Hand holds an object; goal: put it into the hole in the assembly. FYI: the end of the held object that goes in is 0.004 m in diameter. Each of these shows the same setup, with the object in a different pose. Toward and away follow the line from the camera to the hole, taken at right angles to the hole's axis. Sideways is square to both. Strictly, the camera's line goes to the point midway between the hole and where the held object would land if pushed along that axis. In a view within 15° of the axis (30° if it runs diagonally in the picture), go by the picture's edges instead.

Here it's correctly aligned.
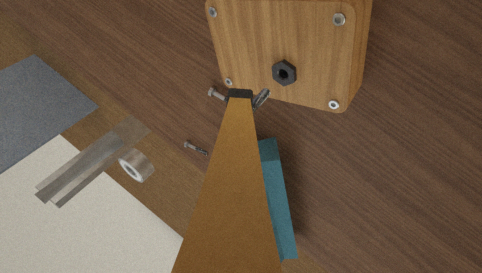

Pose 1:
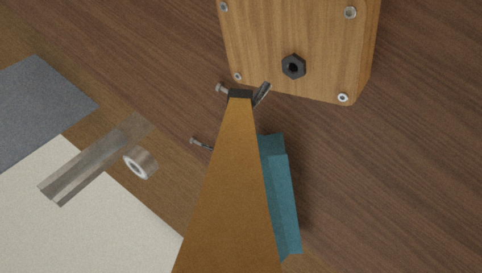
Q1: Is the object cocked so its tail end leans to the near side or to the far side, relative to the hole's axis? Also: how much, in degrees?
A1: Far side, 8.4 degrees
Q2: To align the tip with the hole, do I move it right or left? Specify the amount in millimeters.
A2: Right, 3 mm
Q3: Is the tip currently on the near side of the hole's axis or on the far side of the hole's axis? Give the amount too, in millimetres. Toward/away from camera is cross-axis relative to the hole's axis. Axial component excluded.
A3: Near side, 2 mm
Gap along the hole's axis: 20 mm

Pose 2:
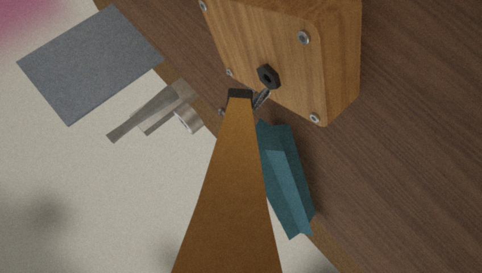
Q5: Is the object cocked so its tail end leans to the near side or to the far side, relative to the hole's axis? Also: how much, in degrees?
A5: Near side, 19.6 degrees
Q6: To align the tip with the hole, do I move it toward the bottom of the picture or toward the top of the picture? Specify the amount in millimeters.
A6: Up, 4 mm
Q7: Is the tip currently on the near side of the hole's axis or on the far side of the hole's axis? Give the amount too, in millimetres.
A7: 0 mm
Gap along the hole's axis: 4 mm

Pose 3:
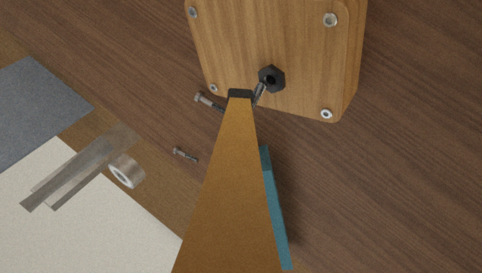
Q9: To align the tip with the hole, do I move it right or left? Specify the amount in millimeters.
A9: Right, 1 mm
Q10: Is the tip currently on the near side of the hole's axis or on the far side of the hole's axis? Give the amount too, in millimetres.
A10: Far side, 5 mm
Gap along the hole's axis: 0 mm

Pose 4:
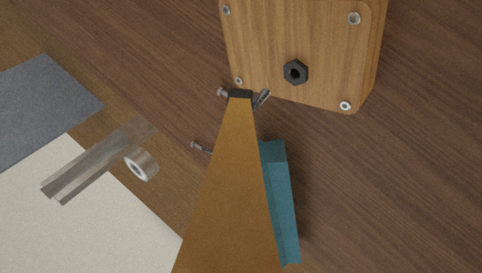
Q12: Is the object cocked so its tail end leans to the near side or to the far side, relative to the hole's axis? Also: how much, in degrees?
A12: Near side, 0.1 degrees
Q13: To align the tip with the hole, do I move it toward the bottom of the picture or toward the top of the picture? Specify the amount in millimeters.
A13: Down, 3 mm
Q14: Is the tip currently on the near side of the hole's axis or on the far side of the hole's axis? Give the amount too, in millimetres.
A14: Far side, 3 mm
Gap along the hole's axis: 17 mm

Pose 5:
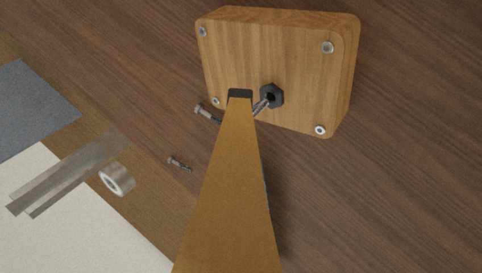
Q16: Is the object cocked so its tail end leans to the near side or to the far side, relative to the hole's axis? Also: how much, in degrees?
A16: Near side, 8.3 degrees
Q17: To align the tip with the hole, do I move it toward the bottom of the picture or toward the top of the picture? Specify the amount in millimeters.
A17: 0 mm
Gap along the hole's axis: 4 mm

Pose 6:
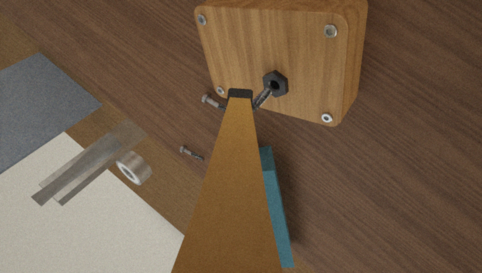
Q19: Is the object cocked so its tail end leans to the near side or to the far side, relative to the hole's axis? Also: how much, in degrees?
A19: Far side, 0.9 degrees
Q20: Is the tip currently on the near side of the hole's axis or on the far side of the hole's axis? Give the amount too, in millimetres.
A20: 0 mm
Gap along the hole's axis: 5 mm

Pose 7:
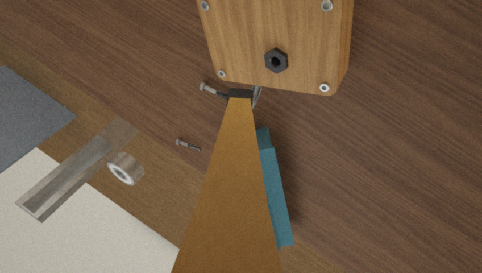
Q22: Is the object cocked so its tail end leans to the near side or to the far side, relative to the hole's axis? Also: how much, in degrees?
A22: Near side, 6.0 degrees
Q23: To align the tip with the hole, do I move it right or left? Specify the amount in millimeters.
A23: Left, 1 mm
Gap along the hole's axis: 21 mm
